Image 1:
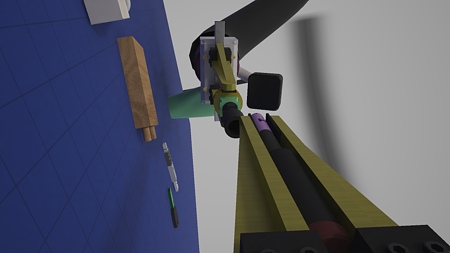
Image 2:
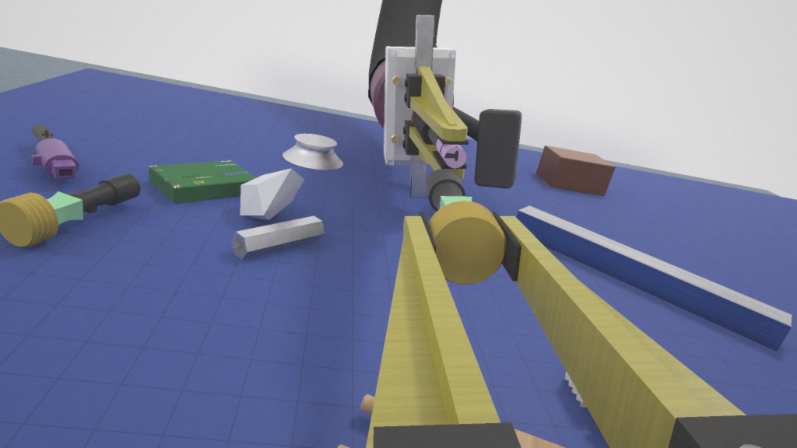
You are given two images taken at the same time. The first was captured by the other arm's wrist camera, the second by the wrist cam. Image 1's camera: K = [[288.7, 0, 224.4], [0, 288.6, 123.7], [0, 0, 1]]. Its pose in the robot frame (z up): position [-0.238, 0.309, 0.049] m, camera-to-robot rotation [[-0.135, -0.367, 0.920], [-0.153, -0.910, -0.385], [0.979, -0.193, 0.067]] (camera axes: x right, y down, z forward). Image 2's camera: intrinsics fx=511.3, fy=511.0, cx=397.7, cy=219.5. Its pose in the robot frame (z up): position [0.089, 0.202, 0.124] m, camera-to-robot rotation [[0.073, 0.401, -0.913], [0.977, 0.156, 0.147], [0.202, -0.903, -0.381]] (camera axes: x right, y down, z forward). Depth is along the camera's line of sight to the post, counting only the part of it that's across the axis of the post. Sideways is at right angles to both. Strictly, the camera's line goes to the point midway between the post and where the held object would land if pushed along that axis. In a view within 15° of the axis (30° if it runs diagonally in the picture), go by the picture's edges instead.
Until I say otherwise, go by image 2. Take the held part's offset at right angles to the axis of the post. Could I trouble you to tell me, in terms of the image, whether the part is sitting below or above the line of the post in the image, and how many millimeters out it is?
Below, 10.6 mm
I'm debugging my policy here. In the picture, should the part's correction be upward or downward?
Upward
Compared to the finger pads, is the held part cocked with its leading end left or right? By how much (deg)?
right, 3°
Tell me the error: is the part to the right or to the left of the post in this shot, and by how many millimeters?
To the left, 4.7 millimeters
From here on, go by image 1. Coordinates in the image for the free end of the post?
(256, 120)
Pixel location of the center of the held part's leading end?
(236, 127)
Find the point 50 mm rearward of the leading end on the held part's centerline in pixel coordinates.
(228, 104)
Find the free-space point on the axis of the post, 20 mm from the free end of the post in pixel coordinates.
(250, 108)
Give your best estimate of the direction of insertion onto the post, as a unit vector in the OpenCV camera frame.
[0.08, 0.37, -0.93]
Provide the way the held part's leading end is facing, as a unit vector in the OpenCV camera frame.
[0.07, 0.32, -0.94]
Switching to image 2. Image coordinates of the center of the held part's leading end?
(442, 185)
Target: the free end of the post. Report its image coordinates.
(455, 157)
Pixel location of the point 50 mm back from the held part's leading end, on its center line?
(461, 233)
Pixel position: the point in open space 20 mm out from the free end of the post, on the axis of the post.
(466, 171)
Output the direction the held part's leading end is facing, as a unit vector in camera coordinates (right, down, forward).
[-0.03, -0.34, 0.94]
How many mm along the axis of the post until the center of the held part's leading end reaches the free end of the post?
0.4 mm
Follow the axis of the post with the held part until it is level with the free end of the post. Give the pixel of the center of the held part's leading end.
(442, 184)
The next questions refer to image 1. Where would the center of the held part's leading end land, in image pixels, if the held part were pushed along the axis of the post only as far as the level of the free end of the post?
(236, 127)
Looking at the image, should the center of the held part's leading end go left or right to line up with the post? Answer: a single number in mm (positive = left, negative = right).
-11.6
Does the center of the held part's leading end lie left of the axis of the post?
yes
